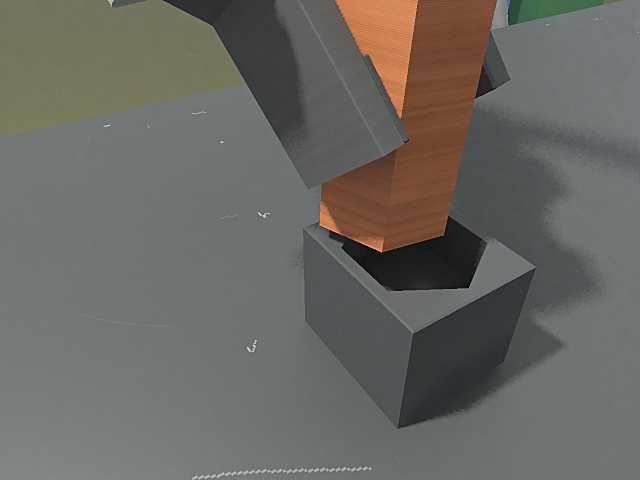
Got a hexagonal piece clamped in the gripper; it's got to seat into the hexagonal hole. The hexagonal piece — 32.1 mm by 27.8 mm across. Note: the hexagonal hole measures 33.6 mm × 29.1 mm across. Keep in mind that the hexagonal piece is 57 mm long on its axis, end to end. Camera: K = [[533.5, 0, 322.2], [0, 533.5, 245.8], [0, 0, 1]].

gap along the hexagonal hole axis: 3.4 mm
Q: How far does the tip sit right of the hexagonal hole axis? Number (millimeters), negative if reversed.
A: -8.6
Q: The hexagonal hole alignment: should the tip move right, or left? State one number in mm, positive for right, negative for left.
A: 8.6
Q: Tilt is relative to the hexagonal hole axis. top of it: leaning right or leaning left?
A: right
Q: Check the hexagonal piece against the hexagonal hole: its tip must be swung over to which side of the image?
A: Right
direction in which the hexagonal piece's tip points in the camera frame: [-0.04, 0.79, 0.61]
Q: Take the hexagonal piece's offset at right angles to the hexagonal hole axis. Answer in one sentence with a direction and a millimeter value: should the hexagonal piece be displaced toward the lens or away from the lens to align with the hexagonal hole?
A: It should be displaced 7.5 mm toward the lens.
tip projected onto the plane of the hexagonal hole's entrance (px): (380, 221)
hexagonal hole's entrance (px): (414, 245)
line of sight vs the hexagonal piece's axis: 57°
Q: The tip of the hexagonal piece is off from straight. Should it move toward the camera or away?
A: away
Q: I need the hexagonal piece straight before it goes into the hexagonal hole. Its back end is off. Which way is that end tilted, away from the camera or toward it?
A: Away from the camera.
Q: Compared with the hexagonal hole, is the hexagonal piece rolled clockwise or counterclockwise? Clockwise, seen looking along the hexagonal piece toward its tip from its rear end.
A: counterclockwise
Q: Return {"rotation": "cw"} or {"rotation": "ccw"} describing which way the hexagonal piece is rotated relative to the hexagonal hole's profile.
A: {"rotation": "ccw"}
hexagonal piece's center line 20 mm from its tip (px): (391, 132)
